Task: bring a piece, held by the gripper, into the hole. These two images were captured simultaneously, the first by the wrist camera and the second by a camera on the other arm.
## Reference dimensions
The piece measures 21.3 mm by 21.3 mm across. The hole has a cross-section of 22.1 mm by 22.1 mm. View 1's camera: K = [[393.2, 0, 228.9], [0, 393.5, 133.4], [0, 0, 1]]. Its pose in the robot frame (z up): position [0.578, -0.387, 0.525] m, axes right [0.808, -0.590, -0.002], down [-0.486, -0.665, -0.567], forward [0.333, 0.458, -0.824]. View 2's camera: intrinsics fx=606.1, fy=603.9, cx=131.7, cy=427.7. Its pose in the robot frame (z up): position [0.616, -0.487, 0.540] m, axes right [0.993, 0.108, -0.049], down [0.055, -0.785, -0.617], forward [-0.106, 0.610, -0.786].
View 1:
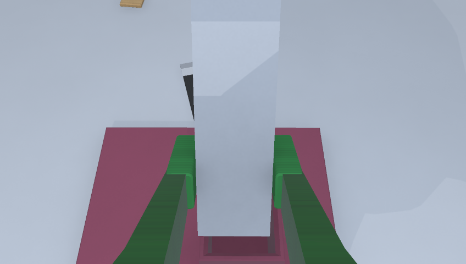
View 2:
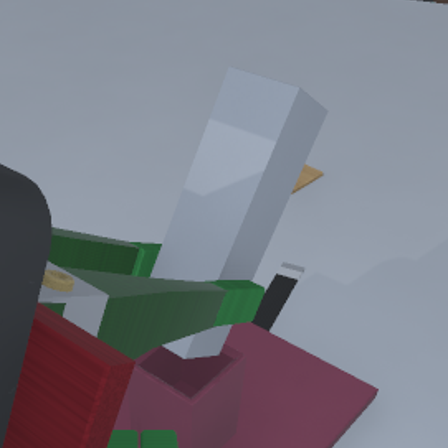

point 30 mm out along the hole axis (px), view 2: (188, 285)
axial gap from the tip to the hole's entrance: 8 mm

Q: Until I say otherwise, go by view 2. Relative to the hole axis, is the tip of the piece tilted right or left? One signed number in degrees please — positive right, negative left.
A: -21

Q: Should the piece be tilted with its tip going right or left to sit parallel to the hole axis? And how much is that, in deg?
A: right, 21°
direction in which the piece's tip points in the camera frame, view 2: [-0.34, 0.85, 0.41]
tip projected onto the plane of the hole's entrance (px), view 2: (175, 358)

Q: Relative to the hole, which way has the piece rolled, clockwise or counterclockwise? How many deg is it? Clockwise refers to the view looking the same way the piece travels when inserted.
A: 0°
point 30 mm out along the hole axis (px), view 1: (244, 177)
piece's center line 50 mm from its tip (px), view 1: (234, 61)

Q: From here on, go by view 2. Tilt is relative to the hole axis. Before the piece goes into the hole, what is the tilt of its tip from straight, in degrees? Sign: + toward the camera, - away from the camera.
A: +28°
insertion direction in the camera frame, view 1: [0.00, 0.57, 0.82]
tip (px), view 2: (175, 341)
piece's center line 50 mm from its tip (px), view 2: (241, 181)
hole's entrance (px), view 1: (241, 219)
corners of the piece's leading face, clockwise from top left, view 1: (202, 199), (264, 199), (269, 236), (197, 236)
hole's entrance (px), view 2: (186, 359)
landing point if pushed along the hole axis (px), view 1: (233, 225)
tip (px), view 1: (233, 216)
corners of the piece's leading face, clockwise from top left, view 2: (130, 327), (167, 326), (218, 355), (184, 359)

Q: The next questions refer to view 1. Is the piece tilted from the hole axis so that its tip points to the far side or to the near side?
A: near side

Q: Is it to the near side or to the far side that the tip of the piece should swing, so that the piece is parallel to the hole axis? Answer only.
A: far side
